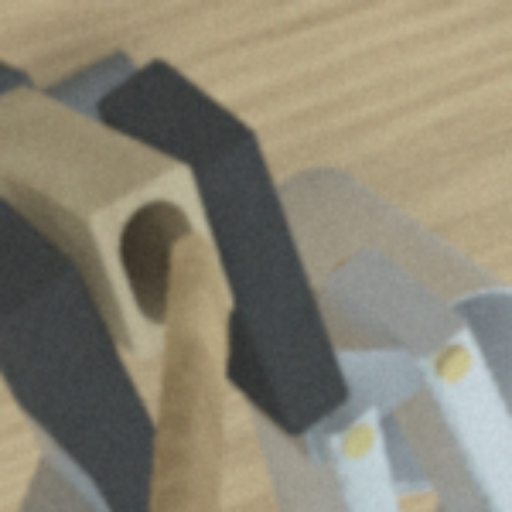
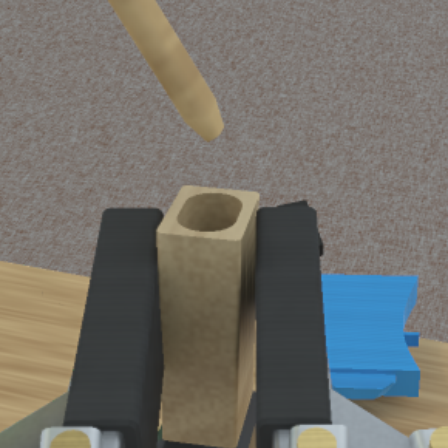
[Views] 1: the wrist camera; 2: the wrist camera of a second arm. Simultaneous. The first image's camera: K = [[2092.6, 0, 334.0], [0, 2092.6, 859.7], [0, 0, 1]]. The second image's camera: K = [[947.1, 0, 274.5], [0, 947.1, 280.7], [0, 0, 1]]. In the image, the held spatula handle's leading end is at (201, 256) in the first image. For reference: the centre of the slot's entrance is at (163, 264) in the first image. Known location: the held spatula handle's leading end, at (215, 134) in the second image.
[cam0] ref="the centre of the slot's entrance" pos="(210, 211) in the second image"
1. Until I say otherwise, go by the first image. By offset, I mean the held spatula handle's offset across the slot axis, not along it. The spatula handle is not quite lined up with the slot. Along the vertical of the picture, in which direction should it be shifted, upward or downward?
Downward
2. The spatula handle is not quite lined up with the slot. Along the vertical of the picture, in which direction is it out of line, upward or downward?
Upward
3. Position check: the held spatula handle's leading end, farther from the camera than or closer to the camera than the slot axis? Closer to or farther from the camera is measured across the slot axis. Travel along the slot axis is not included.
Closer
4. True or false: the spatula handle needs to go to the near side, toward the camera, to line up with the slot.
False
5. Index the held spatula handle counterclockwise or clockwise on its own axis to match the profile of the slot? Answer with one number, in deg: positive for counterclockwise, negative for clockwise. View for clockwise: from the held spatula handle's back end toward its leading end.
-2
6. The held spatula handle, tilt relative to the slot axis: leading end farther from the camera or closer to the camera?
Farther
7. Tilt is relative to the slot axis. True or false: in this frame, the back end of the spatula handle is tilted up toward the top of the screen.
False
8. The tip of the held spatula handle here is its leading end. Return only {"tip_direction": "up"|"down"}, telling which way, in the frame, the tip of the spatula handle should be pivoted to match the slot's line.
{"tip_direction": "down"}
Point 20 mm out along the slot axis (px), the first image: (267, 322)
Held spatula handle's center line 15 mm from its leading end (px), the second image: (157, 41)
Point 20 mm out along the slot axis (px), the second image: (210, 75)
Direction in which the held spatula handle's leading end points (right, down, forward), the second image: [0.51, 0.79, 0.34]
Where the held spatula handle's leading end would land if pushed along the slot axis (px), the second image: (215, 199)
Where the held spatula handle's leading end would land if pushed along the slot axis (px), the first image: (149, 228)
